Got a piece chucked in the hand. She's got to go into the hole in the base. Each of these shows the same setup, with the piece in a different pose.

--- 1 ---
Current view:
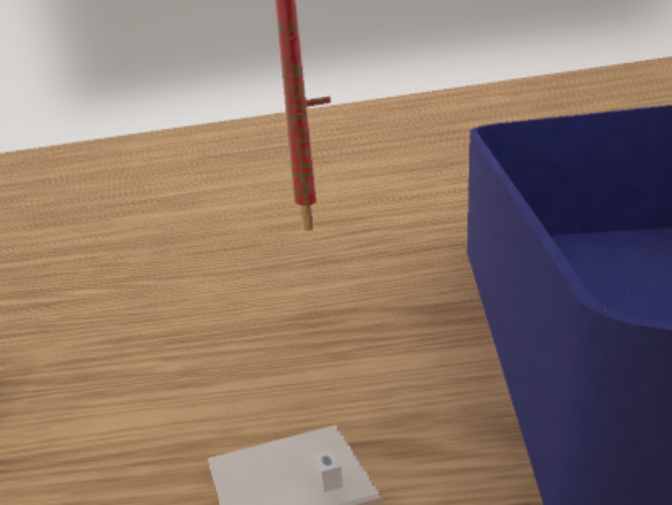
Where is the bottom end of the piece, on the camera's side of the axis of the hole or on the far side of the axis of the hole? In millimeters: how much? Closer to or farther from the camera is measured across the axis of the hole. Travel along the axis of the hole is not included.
Camera's side, 3.0 mm
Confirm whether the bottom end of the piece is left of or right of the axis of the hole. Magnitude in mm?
Right, 1.1 mm
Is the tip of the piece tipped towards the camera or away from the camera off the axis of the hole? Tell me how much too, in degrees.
0°
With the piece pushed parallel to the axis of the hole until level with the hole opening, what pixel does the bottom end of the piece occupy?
[332, 468]

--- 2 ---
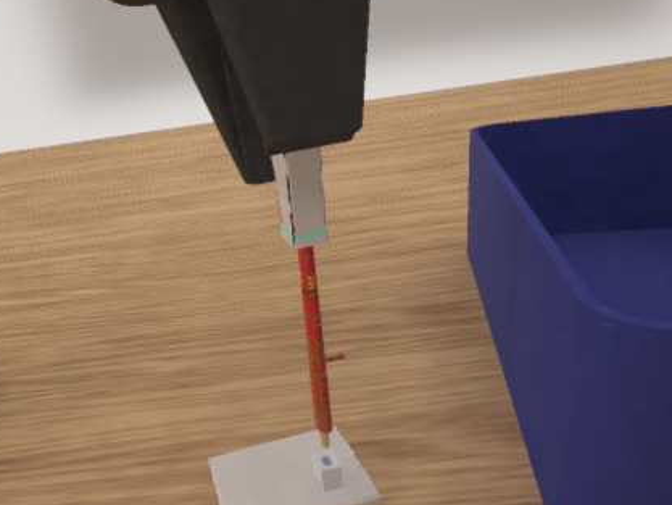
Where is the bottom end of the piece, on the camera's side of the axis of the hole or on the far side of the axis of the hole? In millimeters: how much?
0.0 mm
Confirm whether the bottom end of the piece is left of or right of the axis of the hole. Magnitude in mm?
Right, 0.1 mm
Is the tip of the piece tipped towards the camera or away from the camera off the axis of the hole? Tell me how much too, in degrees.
0°
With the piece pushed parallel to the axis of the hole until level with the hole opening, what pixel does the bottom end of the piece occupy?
[327, 460]

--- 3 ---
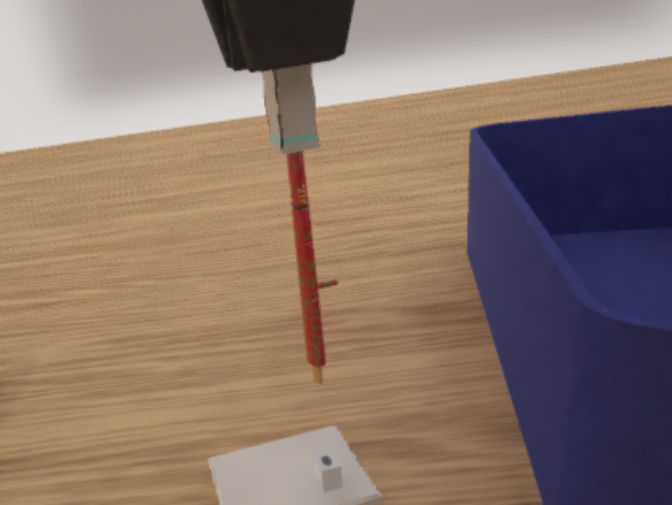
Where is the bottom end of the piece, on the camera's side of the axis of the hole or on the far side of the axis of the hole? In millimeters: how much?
0.0 mm
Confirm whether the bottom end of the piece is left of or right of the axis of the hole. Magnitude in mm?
0.0 mm
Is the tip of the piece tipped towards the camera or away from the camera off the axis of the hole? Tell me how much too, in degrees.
0°
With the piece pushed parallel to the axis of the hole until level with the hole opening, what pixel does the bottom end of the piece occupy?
[326, 460]

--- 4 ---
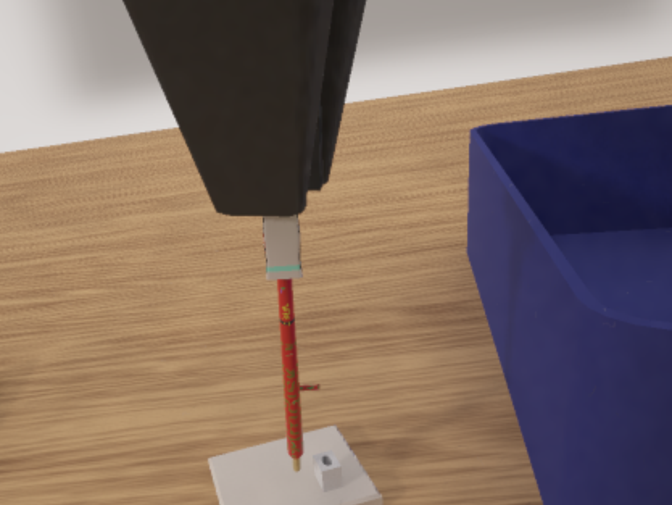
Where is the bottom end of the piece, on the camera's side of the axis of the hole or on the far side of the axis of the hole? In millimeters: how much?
Camera's side, 1.5 mm
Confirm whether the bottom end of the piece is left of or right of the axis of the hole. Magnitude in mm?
Left, 7.1 mm
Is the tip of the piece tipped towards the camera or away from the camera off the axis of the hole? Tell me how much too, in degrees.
Away, 1°
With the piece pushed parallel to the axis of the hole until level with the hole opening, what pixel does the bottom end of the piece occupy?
[296, 467]

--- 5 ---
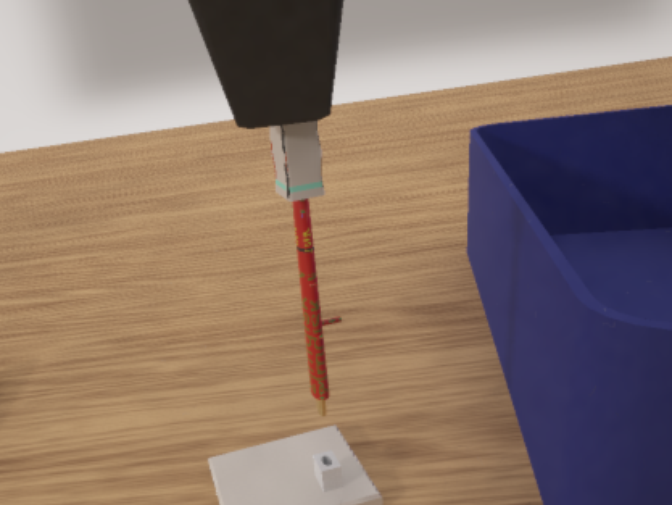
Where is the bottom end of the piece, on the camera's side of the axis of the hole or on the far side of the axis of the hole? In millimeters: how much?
0.0 mm
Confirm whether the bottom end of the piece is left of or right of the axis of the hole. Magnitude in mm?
Right, 0.1 mm
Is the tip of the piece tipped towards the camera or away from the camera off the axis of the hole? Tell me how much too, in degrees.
0°
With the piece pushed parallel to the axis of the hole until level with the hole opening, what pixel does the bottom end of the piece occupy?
[327, 460]

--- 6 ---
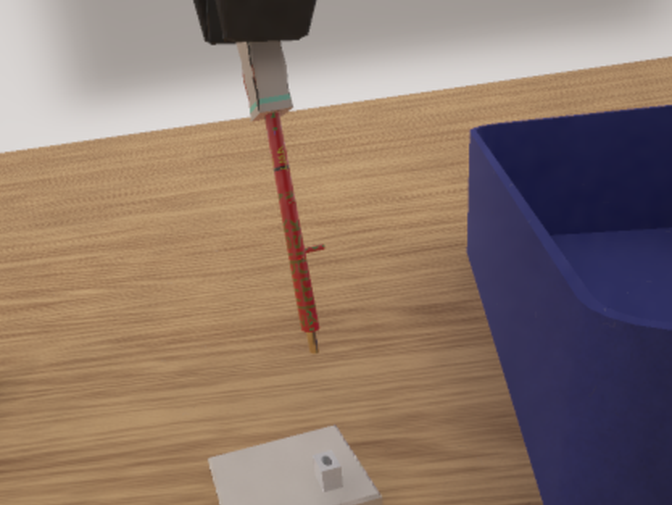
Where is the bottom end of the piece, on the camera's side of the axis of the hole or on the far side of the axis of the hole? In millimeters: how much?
Far side, 2.0 mm
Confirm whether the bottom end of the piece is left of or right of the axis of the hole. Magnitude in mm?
Left, 0.2 mm
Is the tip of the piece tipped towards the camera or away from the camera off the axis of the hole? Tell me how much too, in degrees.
Towards, 14°
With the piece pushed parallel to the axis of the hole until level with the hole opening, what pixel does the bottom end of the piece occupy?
[325, 455]

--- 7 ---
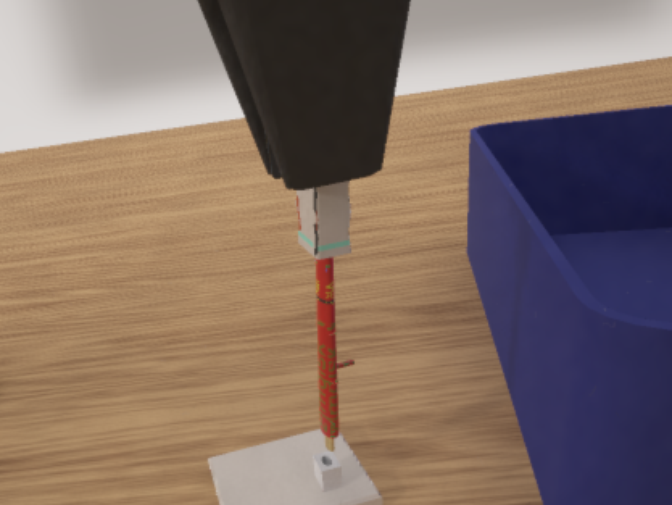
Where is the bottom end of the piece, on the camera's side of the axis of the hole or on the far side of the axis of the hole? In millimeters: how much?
Camera's side, 0.3 mm
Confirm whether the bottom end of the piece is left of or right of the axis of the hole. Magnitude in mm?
Right, 1.1 mm
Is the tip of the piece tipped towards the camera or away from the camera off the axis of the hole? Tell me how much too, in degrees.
Away, 4°
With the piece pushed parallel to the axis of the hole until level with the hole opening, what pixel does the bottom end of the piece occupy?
[331, 461]

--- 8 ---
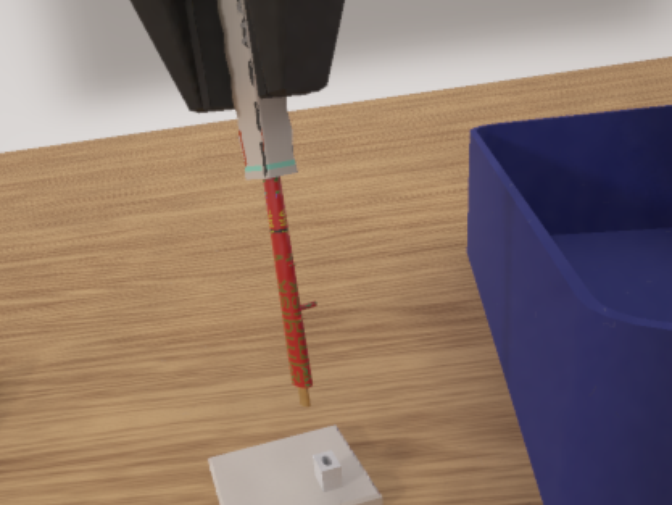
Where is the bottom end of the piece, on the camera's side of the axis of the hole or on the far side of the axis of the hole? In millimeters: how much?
Camera's side, 0.7 mm
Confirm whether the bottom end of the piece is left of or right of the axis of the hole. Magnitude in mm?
Left, 3.4 mm
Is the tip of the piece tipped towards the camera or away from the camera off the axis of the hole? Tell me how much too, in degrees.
Towards, 8°
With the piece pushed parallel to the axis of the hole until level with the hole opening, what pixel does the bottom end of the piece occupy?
[312, 463]
